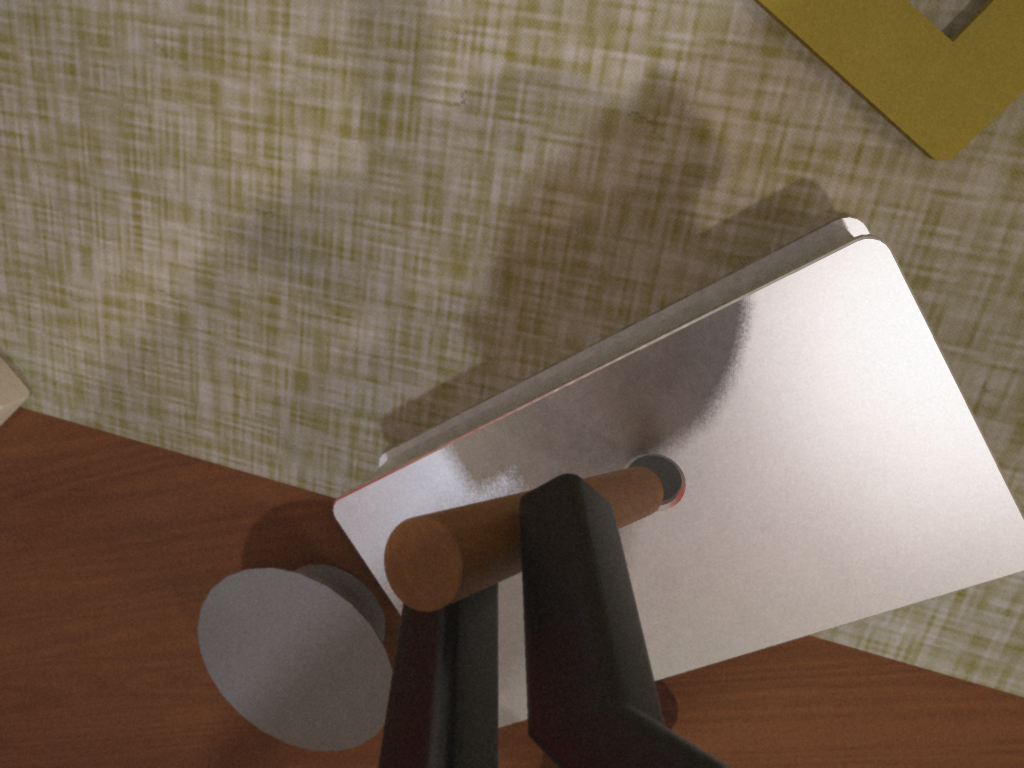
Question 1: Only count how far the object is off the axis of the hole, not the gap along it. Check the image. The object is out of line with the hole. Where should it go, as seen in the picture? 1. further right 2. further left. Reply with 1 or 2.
1
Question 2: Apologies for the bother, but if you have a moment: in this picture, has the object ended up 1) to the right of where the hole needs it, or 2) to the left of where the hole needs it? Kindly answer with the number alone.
2
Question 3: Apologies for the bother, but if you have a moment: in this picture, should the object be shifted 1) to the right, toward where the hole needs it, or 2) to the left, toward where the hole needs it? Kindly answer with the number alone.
1
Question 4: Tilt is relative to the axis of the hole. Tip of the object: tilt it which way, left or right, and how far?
15° to the left
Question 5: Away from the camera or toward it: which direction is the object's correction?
Away from the camera.
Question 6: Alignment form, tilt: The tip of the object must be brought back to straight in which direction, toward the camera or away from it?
The tip must be brought back 18° toward the camera.
